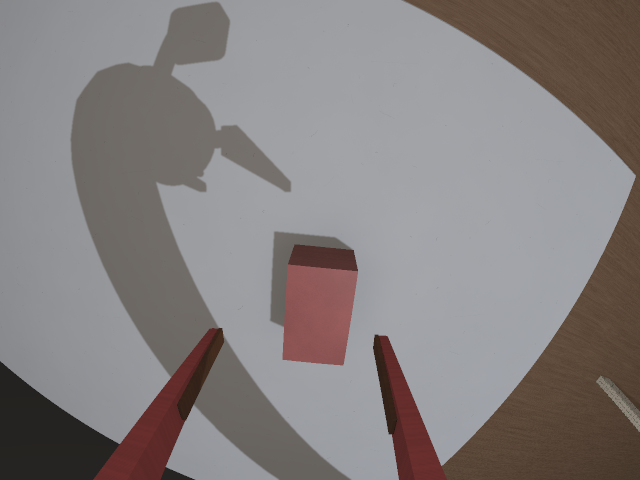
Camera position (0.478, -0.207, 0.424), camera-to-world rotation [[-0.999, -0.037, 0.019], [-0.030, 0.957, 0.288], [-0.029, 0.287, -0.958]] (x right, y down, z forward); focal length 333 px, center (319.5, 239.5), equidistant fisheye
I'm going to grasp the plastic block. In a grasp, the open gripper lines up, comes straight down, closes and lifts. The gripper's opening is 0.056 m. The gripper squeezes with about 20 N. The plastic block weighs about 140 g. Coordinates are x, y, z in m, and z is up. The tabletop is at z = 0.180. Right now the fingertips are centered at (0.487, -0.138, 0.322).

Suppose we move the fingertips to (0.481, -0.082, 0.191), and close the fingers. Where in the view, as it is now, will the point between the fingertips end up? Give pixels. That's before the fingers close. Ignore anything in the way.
(320, 307)

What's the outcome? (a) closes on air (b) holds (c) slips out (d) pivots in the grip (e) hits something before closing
b

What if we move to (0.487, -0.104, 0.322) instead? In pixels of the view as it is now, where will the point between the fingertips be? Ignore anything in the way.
(297, 405)

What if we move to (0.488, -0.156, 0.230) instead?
(310, 227)

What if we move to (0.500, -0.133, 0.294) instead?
(274, 313)

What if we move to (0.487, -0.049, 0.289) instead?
(302, 429)
